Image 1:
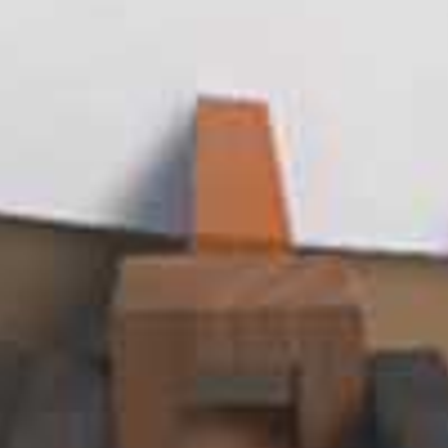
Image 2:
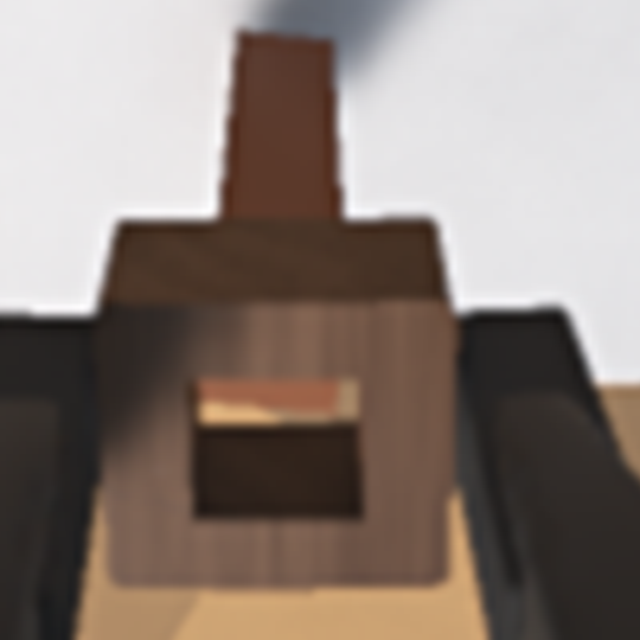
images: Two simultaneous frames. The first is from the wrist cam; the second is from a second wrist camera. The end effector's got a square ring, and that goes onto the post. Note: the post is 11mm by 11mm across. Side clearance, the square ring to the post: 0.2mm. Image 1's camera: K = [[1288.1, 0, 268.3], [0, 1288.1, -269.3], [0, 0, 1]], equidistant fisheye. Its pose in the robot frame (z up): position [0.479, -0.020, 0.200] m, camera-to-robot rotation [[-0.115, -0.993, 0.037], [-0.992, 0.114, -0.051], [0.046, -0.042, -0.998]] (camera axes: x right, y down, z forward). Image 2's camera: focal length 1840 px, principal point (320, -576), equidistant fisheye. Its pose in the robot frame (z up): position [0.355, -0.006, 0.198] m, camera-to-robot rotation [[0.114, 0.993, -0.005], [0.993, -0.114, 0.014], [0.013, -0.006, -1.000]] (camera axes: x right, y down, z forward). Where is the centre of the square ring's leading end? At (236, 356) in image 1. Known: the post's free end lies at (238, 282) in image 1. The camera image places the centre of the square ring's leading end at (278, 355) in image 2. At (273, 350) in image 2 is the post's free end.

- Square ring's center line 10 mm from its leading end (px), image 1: (238, 399)
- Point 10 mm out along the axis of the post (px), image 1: (240, 318)
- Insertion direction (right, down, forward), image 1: [-0.05, 0.04, 1.00]
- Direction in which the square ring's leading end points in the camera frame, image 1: [-0.05, 0.04, 1.00]
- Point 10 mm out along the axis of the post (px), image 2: (271, 413)
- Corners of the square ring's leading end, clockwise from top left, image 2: (111, 214), (440, 212), (436, 482), (124, 483)
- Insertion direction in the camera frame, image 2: [-0.01, 0.01, 1.00]
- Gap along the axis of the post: 9 mm
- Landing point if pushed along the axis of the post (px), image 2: (279, 299)
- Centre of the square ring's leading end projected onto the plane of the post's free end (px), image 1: (234, 320)
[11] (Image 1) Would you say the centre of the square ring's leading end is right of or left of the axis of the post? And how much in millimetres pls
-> 1 mm left
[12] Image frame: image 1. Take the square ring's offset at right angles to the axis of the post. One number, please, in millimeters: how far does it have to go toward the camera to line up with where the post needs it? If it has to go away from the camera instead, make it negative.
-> +5 mm
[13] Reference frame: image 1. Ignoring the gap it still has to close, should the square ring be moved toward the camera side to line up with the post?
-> Yes
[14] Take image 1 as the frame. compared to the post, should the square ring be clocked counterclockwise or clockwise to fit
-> clockwise
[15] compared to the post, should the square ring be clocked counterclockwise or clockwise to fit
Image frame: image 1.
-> clockwise
